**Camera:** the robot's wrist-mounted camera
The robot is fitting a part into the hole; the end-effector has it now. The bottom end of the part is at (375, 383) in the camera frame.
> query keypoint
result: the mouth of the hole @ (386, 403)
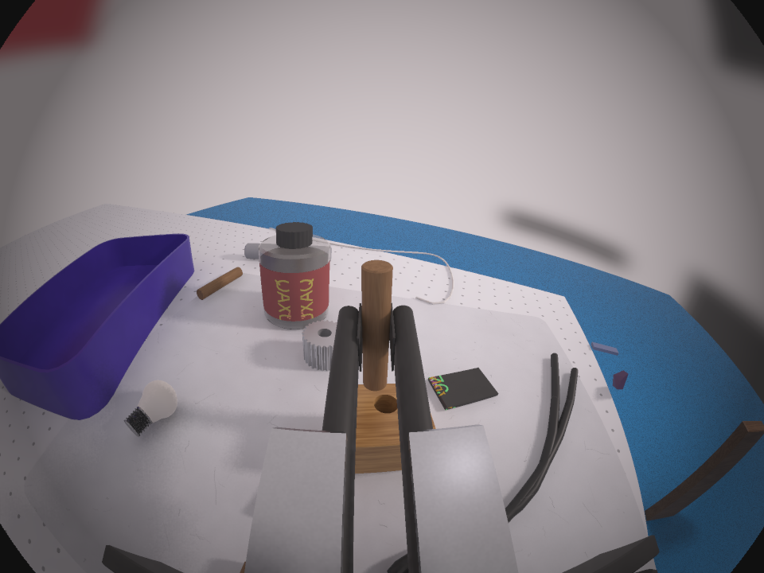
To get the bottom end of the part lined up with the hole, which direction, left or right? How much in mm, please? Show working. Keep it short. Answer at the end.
Tip at (375, 383), hole at (386, 403)
Gap along the axis ≈ 8.0 mm
Pushed straight in, it lands at (373, 394)
Its miss has a component of 14.0 px left
Scale that way ≈ 2.21 px/mm
Offset = 14.0 / 2.21 = 6.3 mm
Final answer: Right, 6.3 mm
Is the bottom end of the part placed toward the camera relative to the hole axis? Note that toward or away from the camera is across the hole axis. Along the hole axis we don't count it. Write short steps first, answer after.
Tip at (375, 383), hole at (386, 403)
Gap along the axis ≈ 8.0 mm
Pushed straight in, it lands at (373, 394)
Its miss has a component of 7.1 px away from the camera
Scale that way ≈ 1.64 px/mm
Offset = 7.1 / 1.64 = 4.3 mm
Final answer: No
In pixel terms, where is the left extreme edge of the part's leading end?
(364, 381)
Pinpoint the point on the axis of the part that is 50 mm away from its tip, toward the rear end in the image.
(376, 281)
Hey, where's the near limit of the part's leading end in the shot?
(373, 390)
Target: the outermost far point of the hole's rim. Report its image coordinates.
(387, 394)
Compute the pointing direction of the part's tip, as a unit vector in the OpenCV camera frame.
[-0.03, 0.89, 0.46]
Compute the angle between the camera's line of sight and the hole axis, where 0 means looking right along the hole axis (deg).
39°
